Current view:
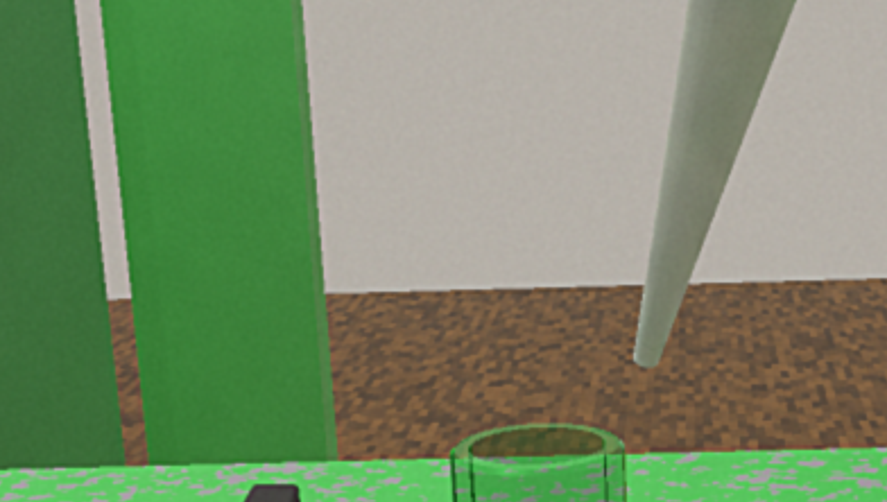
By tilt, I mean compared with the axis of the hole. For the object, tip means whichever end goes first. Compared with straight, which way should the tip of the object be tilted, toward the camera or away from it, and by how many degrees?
Toward the camera, 20.0°
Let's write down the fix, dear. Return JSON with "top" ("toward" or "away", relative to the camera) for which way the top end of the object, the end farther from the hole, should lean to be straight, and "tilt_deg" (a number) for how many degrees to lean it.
{"top": "away", "tilt_deg": 20.0}
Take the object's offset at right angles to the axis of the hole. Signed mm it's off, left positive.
-8.3 mm
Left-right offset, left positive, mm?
-8.3 mm
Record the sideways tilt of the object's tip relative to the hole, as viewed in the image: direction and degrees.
Left, 13.5°
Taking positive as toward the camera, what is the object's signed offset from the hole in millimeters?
-7.2 mm
